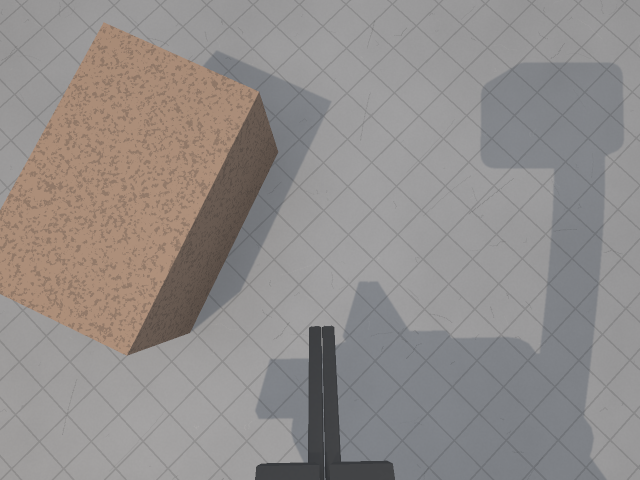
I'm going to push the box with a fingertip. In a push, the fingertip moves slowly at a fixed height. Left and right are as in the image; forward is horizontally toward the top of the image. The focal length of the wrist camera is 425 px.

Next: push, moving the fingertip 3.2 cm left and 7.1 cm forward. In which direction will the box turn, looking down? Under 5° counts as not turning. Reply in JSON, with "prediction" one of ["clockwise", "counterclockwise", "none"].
{"prediction": "counterclockwise"}
